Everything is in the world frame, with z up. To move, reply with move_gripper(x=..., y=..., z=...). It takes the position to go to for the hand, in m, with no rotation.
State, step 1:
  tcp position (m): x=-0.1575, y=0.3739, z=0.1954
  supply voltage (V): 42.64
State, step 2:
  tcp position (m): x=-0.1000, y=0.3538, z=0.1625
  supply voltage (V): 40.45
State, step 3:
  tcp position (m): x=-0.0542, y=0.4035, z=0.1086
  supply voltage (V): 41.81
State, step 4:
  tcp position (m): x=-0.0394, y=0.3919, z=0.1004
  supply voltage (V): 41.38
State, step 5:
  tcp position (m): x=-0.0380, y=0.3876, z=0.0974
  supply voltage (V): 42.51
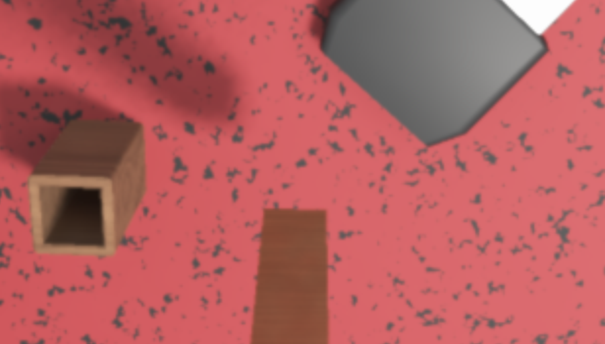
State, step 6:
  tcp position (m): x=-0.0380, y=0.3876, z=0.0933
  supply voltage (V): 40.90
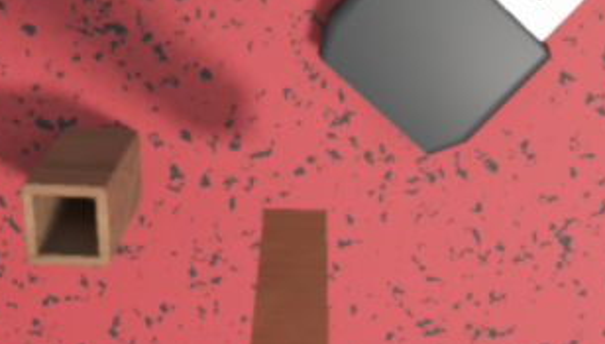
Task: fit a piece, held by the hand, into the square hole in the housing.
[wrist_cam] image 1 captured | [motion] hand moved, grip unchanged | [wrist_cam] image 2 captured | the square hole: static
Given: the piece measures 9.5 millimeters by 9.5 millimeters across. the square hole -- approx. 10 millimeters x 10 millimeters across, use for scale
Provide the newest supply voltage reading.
40.90 V

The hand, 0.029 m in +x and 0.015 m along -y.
move_gripper(x=-0.0090, y=0.3726, z=0.0933)

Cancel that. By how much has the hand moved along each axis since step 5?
x=0.0000, y=0.0000, z=-0.0041
